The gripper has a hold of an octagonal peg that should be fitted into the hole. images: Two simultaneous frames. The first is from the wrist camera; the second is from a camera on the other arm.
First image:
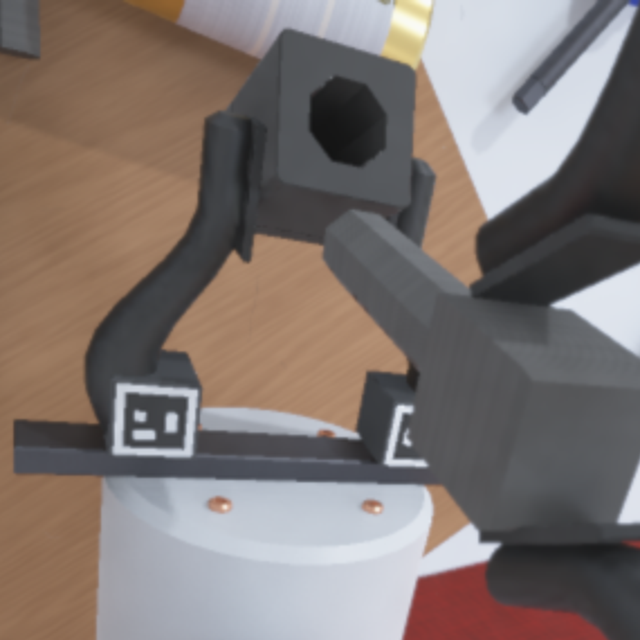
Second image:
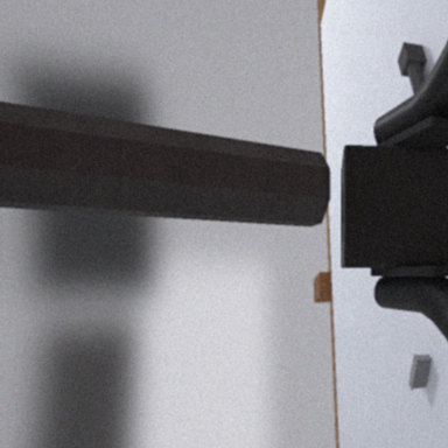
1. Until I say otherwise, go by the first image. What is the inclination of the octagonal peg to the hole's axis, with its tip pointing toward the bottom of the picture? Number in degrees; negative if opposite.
-25
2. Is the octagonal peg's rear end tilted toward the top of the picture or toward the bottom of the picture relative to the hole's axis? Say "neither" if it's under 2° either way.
down
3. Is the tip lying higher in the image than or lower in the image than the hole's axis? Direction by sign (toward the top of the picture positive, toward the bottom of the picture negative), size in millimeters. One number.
-23.1
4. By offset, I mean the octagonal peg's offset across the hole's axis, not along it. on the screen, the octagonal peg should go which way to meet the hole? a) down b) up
b
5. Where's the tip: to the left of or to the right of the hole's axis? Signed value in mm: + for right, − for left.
-0.9
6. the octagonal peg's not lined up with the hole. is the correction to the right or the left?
to the right
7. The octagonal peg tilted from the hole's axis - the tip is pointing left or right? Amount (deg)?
right, 2°
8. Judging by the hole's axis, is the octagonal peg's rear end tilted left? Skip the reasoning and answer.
yes
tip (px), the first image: (358, 248)
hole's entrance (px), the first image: (348, 122)
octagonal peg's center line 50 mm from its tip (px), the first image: (467, 352)
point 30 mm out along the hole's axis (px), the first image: (415, 66)
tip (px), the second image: (315, 190)
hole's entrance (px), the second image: (342, 213)
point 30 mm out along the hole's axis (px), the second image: (214, 211)
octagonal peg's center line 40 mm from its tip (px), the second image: (50, 161)
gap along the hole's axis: 5.7 mm
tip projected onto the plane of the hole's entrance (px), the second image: (346, 191)
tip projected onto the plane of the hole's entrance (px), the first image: (347, 253)
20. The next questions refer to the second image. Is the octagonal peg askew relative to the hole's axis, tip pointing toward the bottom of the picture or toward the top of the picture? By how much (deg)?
down, 4°
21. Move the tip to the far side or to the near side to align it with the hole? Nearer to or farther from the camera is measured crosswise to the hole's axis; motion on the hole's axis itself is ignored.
far side
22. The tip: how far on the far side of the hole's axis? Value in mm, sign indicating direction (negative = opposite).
-22.7
